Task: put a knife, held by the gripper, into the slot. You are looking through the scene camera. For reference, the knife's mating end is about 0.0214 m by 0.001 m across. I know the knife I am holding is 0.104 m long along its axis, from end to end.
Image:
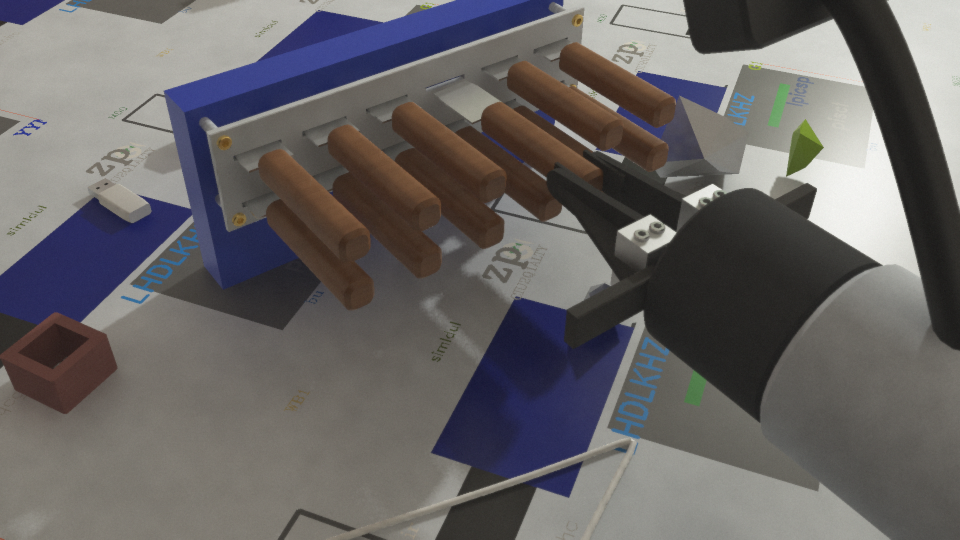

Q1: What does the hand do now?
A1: Turn the knife 2.3° clockwise, as seen from its tail end. Then push it straight in.
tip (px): [450, 87]
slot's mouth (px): [445, 83]
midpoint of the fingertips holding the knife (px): [568, 168]
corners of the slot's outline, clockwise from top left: [425, 87], [464, 73], [464, 78], [425, 92]
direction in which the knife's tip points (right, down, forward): [-0.59, -0.52, 0.61]
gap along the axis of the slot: 4.1 mm
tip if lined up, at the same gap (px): [450, 86]
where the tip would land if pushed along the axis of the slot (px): [445, 83]
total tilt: 0.0°
